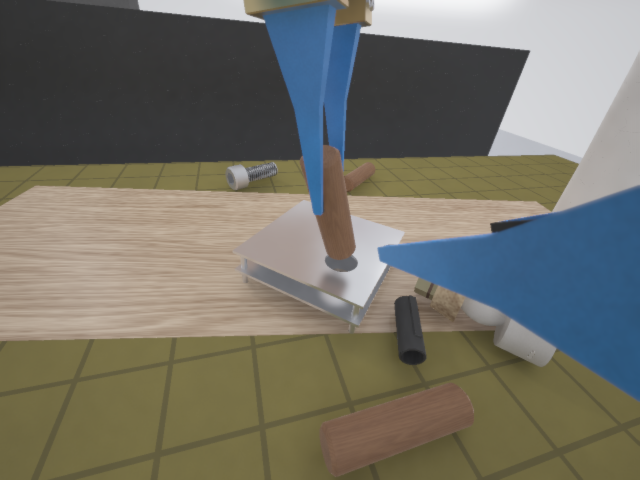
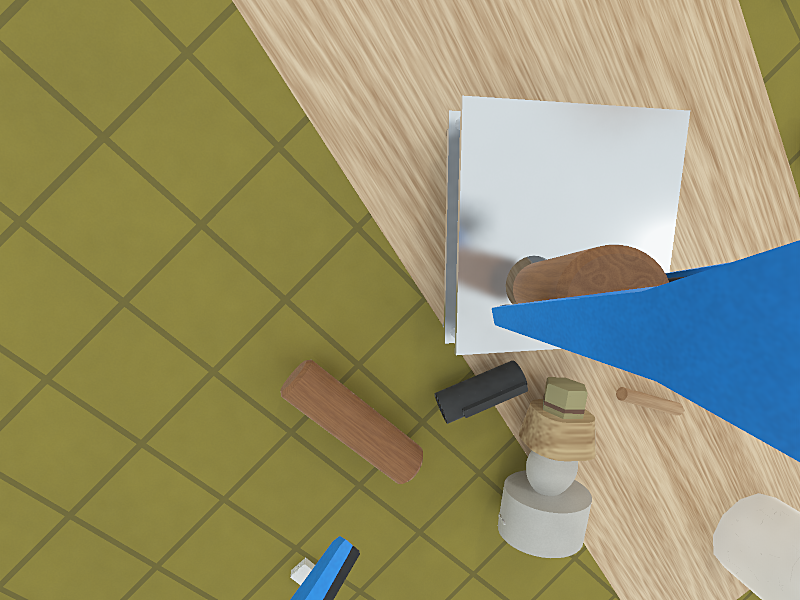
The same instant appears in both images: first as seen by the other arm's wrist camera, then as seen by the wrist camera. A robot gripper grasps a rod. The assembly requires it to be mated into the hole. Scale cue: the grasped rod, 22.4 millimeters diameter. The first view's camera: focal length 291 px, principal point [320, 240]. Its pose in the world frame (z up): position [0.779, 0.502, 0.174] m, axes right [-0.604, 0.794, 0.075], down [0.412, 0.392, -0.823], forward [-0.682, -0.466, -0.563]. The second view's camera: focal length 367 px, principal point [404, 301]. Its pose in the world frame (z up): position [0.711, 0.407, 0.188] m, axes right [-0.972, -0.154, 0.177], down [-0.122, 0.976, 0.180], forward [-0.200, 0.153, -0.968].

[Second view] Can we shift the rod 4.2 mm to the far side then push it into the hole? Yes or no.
No. Tilt the rod's rear end 21.4° to the far side, pivoting on its leading end. Then make that move, and slide it straight in.
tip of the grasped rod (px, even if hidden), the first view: [341, 249]
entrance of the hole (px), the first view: [341, 261]
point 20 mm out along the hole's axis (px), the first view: [344, 240]
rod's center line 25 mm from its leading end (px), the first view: [335, 226]
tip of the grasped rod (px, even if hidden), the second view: [539, 288]
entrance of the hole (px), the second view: [532, 284]
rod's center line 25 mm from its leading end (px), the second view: [553, 290]
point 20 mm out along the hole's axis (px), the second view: [557, 290]
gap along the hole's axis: 14.1 mm
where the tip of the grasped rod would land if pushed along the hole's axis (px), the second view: [523, 284]
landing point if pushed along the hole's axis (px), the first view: [338, 264]
